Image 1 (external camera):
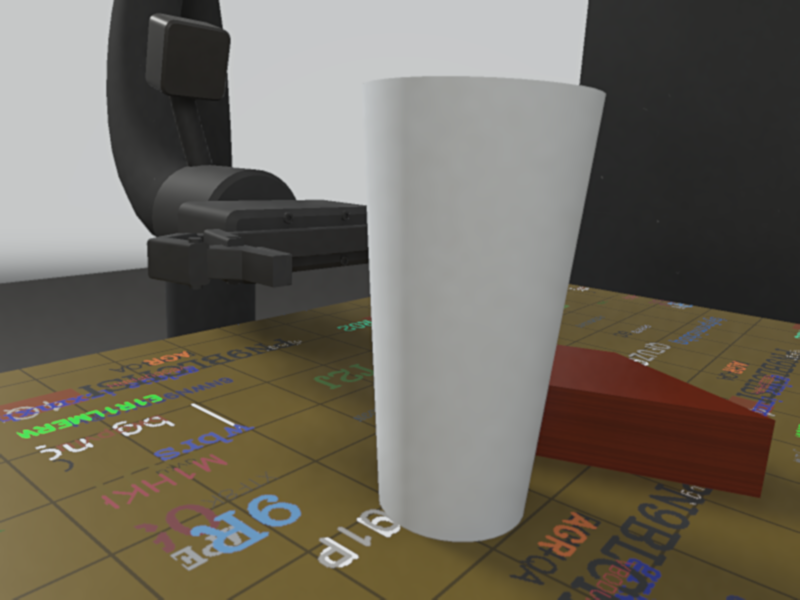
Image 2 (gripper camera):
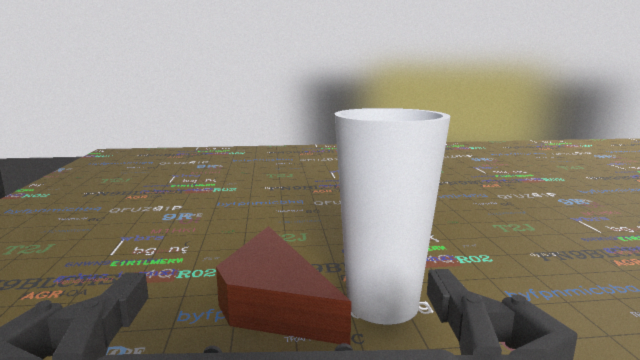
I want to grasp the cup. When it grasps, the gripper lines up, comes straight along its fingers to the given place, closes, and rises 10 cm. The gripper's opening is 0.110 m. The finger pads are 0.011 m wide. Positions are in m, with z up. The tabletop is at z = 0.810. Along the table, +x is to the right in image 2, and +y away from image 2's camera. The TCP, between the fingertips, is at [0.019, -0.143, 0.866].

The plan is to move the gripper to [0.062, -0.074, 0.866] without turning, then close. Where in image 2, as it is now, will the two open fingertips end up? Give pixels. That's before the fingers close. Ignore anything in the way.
[275, 222] and [474, 220]

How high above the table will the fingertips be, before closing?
0.056 m

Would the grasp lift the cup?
Yes
